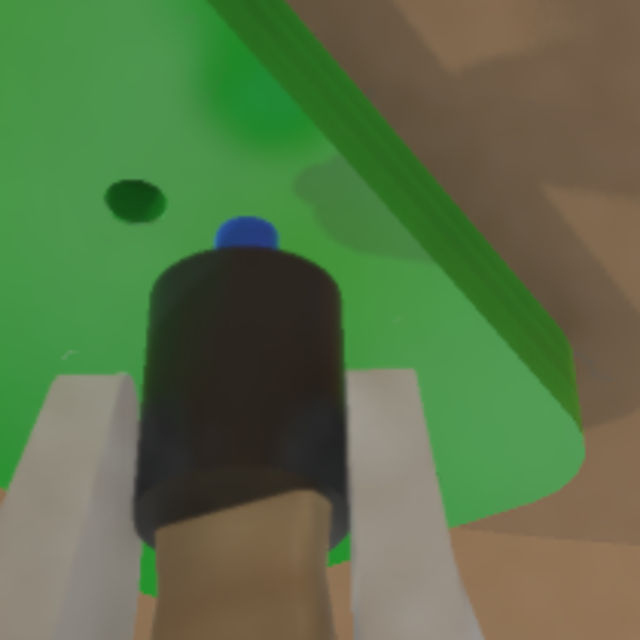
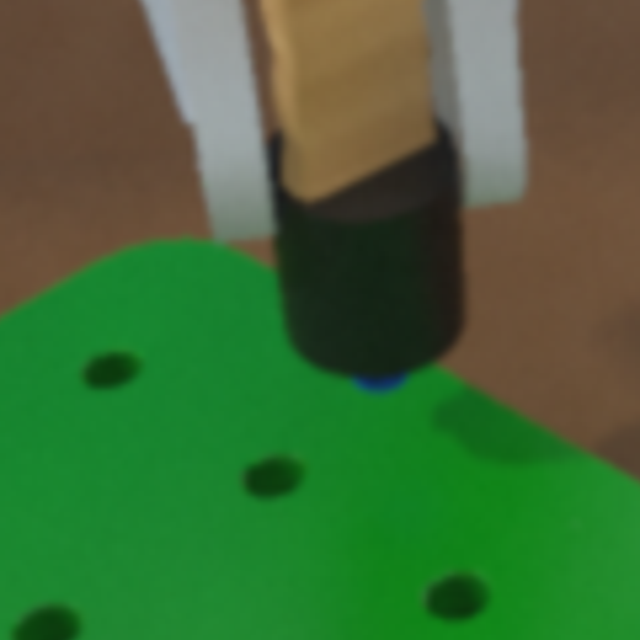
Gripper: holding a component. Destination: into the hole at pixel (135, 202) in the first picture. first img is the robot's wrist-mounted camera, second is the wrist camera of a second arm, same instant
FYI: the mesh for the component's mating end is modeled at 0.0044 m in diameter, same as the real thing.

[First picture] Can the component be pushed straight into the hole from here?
Not yet. Swing the component's tail end 5.2° left and 5.6° towards the camera, pivoting on its tip. Move the component 8 mm left and 4 mm away from the camera. Then slide it straight in.
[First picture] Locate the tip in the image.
(247, 234)
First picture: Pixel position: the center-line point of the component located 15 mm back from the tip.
(243, 439)
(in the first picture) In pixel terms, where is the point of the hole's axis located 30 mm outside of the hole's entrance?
(49, 600)
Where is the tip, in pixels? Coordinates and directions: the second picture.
(380, 371)
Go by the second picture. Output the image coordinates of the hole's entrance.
(273, 475)
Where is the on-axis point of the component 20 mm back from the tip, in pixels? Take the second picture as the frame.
(360, 156)
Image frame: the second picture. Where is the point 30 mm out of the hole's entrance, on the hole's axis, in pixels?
(186, 126)
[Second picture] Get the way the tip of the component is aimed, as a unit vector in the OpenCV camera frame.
[-0.06, 0.70, 0.71]
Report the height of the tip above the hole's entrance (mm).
5 mm
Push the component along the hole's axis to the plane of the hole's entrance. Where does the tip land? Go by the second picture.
(391, 425)
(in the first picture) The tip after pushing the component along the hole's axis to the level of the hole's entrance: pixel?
(253, 180)
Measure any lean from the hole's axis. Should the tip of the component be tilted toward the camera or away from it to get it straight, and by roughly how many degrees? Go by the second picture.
Toward the camera, 6.5°
